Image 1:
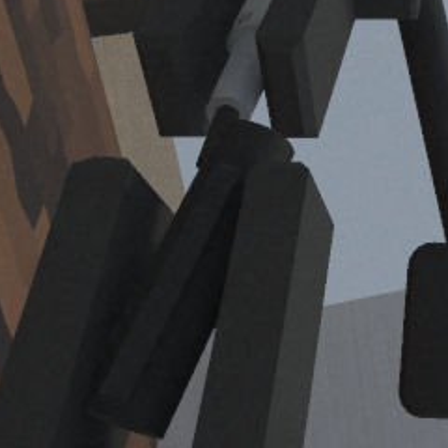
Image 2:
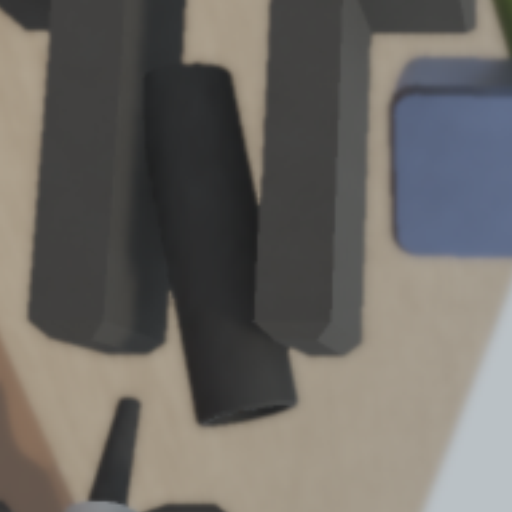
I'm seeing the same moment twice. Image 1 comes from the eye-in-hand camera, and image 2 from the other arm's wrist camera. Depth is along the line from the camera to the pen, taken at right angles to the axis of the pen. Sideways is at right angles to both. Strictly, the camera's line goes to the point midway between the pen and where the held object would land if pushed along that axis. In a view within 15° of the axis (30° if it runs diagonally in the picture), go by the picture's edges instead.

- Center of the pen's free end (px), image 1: x=203, y=165
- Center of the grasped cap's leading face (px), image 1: x=259, y=138
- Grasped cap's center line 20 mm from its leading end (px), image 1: x=182, y=293
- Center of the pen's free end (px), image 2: x=130, y=401
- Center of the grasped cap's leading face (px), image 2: x=248, y=415
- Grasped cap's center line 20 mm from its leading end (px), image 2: x=209, y=213
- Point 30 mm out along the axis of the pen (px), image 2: x=188, y=139
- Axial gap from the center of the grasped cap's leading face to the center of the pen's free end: 0.0021 m
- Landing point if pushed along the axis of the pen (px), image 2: x=245, y=436
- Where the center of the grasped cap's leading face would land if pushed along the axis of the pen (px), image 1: x=263, y=127
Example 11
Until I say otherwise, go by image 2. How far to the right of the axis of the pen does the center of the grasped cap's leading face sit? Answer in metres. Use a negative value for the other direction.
+0.0104
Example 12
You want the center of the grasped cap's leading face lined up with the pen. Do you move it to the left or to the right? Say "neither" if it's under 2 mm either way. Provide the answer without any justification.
Left
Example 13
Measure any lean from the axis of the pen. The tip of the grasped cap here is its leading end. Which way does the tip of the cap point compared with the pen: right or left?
Right
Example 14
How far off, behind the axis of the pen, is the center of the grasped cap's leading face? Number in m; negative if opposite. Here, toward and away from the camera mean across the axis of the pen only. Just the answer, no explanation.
+0.0037
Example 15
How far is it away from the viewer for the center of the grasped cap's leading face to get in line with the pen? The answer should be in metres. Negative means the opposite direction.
-0.0037
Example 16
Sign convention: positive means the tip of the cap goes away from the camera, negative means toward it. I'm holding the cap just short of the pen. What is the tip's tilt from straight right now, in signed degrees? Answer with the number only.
17
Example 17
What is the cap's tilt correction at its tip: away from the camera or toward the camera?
The tip needs 17° toward the camera.
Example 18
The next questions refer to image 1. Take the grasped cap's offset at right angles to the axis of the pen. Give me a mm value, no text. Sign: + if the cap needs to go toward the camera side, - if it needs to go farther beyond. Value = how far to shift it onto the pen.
-9.8
